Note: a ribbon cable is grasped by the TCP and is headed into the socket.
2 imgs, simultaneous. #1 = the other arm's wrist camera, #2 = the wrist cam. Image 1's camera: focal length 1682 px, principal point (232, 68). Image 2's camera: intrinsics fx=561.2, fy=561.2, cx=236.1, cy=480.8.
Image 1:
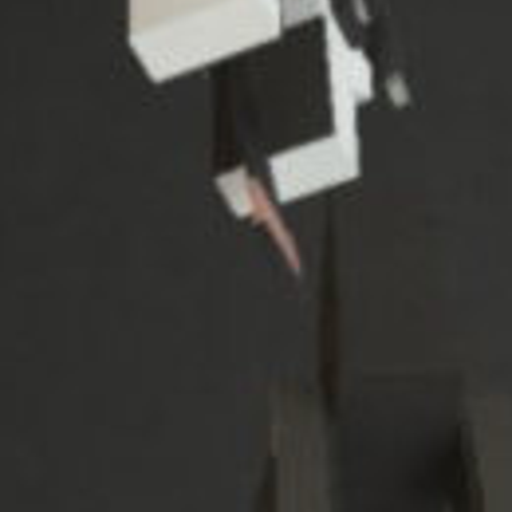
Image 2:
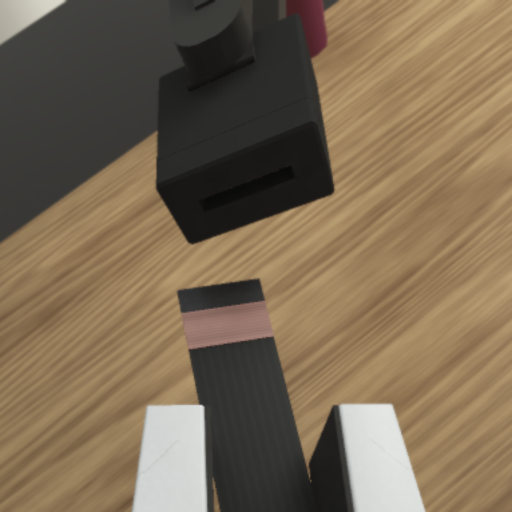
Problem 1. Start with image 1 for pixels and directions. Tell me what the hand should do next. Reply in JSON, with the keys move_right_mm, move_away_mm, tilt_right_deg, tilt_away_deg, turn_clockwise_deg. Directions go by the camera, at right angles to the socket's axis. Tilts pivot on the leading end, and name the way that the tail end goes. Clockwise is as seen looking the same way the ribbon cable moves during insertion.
{"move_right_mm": 9.3, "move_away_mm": -7.1, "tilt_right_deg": 9, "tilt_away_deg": 7, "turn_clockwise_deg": -23}
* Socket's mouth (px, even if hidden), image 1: (375, 269)
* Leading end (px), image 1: (286, 281)
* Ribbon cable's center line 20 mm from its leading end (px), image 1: (254, 149)
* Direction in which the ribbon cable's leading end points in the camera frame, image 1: [0.17, 0.67, -0.72]
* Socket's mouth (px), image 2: (246, 191)
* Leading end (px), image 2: (218, 286)
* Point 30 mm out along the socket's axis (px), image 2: (258, 375)
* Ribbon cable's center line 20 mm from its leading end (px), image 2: (245, 407)
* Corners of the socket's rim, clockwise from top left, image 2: (198, 202), (290, 167), (295, 179), (204, 213)
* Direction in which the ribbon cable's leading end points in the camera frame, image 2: [-0.20, -0.93, 0.30]
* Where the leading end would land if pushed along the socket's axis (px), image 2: (217, 255)
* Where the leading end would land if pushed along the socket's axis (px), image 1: (288, 323)
